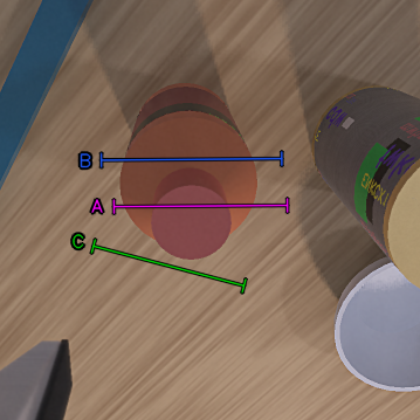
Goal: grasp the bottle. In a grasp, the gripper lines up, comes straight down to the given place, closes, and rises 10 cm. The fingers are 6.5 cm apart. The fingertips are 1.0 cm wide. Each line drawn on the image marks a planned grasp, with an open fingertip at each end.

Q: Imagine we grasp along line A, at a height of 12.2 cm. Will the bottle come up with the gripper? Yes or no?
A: Yes
